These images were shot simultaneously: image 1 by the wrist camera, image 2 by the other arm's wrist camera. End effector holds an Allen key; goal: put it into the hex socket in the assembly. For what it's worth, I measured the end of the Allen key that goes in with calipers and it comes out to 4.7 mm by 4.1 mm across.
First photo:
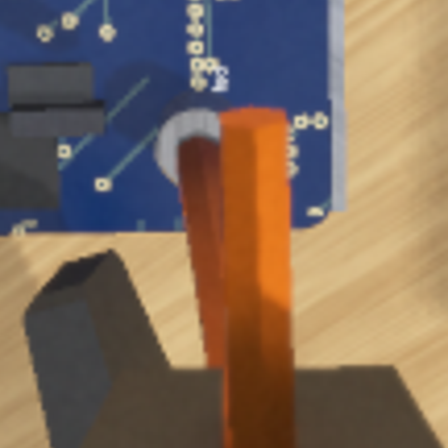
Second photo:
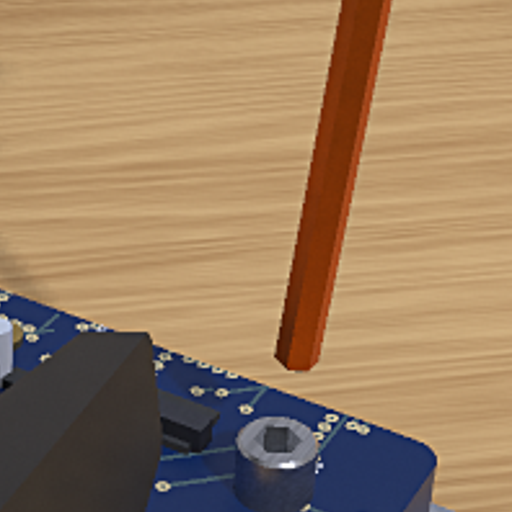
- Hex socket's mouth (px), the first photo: [198, 151]
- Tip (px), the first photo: [197, 156]
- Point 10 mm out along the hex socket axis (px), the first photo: [197, 188]
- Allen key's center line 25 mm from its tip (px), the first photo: [212, 243]
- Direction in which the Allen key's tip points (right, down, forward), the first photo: [0.08, -0.28, 0.96]
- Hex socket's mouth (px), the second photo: [278, 439]
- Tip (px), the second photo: [295, 361]
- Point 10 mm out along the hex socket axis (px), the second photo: [285, 361]
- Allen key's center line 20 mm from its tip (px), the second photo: [328, 195]
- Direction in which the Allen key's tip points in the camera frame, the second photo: [-0.15, 0.88, 0.45]
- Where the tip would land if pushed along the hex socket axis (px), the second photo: [289, 426]
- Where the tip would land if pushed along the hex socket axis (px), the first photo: [197, 126]
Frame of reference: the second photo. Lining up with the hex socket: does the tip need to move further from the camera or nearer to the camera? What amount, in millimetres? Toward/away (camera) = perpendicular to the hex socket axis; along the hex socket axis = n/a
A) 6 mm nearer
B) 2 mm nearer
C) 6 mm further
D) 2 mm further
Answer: B
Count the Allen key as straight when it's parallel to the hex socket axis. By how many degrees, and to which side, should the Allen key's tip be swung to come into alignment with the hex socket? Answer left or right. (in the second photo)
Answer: 5 degrees, right
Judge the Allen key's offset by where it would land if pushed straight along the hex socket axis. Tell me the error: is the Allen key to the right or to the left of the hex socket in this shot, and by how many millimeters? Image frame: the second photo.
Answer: To the right, 1 millimeter
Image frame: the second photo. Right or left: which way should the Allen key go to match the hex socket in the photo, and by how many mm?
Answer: Left, 1 mm
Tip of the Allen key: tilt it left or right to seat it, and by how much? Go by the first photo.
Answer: Right by 4°
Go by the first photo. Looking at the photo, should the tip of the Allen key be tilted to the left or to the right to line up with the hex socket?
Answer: To the right.
